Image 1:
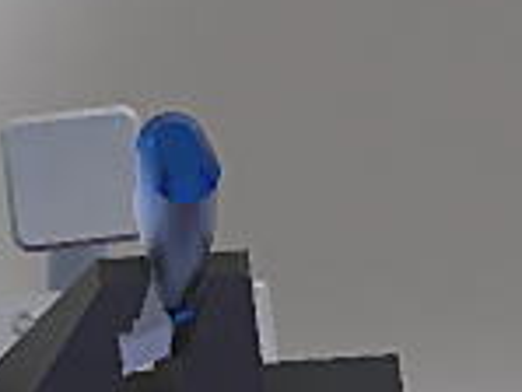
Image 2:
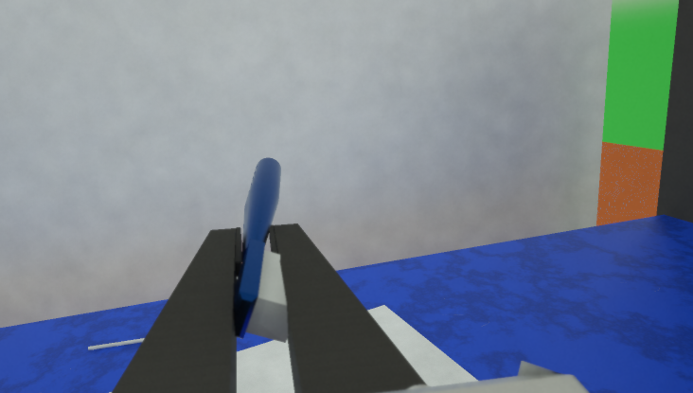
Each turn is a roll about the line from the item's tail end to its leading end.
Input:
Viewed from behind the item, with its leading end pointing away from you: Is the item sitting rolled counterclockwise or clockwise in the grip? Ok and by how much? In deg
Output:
Clockwise, 20°

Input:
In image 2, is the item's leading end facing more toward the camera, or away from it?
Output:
Away

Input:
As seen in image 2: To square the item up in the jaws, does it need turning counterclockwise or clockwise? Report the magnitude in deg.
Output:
Counterclockwise, 20°
